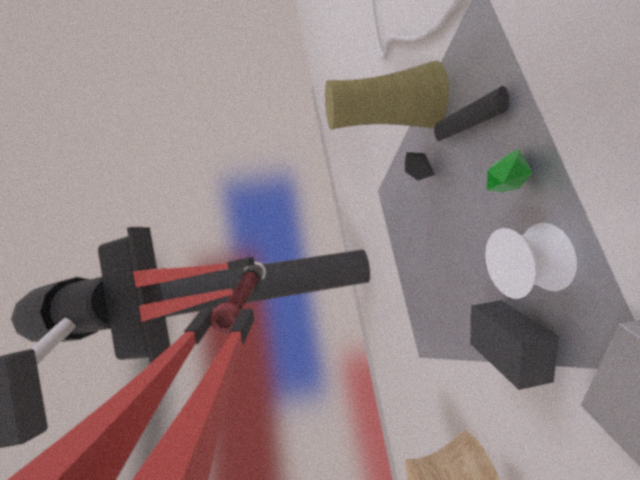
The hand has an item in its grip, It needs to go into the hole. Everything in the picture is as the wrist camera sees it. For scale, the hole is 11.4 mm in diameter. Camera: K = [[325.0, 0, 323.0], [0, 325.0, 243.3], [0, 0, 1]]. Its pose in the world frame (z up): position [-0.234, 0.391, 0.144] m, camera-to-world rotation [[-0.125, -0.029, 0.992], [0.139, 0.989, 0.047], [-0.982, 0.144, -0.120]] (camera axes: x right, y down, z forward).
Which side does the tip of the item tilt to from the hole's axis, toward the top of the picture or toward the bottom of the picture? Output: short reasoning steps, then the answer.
Tip at (250, 278)
50 mm back along its center line: (229, 312)
If it were straight, that would be at (243, 290)
The difference has a component of 23.0 px toward the bottom of the picture
At about 1.79 px/mm, that's 23.0 / 1.79 = 12.8 mm
Its back end leans asin(12.8 / 50) = 15° that way, so its tip points toward the top of the picture
=> up

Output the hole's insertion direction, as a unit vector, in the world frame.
[1.00, 0.00, 0.01]

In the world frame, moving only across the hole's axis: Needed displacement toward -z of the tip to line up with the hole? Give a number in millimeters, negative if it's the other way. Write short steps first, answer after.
Move to the right ≈ -0.6 mm, along [0.01, 0.14, -0.99]
Move toward the bottom of the picture ≈ 1.6 mm, along [0.00, 0.99, 0.14]
z: -0.6 × -0.99 + 1.6 × 0.14 = 0.8 mm
=> -0.8

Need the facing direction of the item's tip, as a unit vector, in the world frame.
[0.96, -0.23, -0.18]

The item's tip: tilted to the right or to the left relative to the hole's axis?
right

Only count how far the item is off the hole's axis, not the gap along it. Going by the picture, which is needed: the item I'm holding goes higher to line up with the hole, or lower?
lower

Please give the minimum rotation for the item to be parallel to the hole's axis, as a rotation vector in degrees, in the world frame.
[0, -11, 14]
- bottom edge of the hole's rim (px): (250, 286)
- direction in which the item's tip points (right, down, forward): [0.02, -0.28, 0.96]
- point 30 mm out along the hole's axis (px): (246, 285)

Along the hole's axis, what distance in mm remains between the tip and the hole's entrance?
Can't tell exactly from nearly end-on: roughly 0 to 15 mm. A side view would help.
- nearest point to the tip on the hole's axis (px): (249, 280)
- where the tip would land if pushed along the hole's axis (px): (251, 276)
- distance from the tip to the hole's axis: 1.7 mm
